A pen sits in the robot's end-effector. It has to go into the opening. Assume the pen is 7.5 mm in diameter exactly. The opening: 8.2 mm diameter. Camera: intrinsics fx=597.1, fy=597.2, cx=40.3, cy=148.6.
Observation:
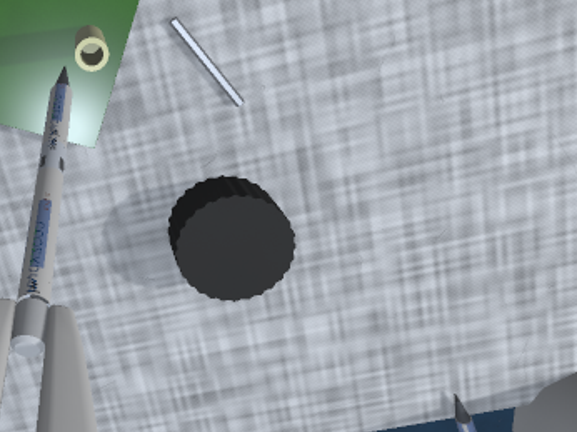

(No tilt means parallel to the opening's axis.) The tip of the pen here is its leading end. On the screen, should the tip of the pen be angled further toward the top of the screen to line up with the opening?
No

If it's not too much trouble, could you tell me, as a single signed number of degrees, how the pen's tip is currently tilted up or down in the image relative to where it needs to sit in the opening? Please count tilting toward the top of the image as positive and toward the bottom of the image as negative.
+20.9°

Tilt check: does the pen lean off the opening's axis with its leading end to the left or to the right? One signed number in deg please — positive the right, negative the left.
2.9

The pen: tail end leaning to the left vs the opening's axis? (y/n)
Yes

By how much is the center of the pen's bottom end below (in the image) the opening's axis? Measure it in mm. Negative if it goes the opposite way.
4

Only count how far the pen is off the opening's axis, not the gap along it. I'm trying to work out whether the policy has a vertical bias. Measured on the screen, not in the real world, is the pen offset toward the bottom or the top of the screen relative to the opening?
Bottom
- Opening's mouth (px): x=91, y=54
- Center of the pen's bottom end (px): x=64, y=66
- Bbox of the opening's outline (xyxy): [80, 43, 103, 65]
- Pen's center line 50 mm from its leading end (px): x=52, y=156
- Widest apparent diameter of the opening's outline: 23 px
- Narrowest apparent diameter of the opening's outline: 23 px
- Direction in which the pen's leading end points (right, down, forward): [0.10, -0.63, 0.77]
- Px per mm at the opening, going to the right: 2.8

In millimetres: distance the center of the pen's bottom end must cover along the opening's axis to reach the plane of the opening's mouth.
Can't tell exactly from nearly end-on: roughly 0 to 19 mm. A look from the side would help.
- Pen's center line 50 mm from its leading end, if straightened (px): x=62, y=99
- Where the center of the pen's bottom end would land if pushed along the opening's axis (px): x=64, y=66
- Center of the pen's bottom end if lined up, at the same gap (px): x=91, y=55
